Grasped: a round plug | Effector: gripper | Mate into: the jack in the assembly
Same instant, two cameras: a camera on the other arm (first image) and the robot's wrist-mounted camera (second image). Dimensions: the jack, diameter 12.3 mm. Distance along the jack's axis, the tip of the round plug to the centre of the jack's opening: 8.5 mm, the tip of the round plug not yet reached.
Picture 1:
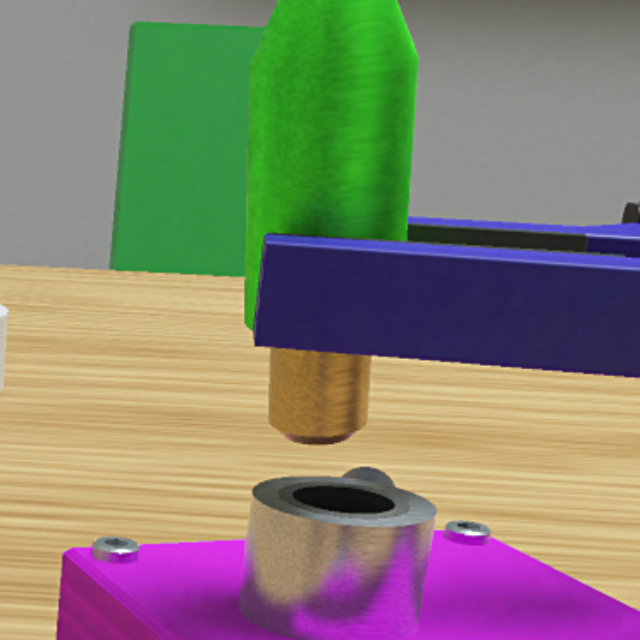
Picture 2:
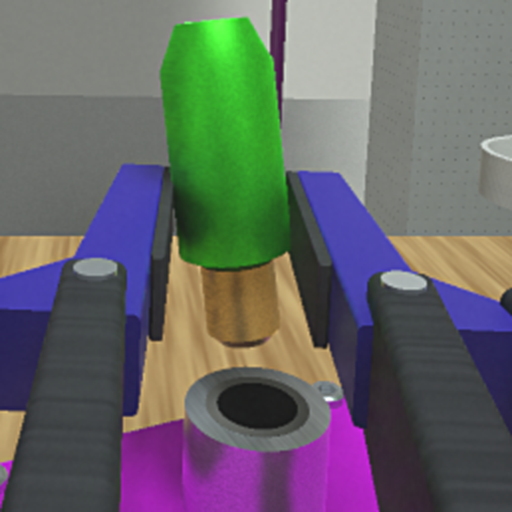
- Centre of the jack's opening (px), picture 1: (343, 499)
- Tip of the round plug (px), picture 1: (316, 432)
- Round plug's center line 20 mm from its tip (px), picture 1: (323, 268)
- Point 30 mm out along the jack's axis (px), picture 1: (379, 250)
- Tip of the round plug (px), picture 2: (244, 337)
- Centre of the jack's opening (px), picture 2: (257, 405)
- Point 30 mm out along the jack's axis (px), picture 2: (266, 214)
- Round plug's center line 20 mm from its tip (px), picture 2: (231, 210)
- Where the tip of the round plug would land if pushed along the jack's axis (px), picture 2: (242, 388)
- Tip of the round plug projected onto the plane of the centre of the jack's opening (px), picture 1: (307, 501)
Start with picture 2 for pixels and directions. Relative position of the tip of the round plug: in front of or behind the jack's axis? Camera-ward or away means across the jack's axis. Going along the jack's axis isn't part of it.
Behind
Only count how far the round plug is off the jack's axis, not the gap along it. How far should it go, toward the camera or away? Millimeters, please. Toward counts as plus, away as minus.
+4.2 mm
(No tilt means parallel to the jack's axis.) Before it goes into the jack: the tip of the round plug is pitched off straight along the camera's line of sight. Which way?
Toward the lens
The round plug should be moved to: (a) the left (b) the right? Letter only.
b
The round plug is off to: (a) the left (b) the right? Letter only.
a
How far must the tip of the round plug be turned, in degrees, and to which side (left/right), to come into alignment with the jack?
9 degrees, left
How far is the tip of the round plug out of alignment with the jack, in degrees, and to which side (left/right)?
9 degrees, right
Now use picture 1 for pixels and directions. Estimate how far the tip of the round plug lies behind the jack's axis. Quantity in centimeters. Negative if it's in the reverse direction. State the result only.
-0.24
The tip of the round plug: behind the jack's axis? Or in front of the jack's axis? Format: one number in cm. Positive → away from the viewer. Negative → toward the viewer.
-0.24
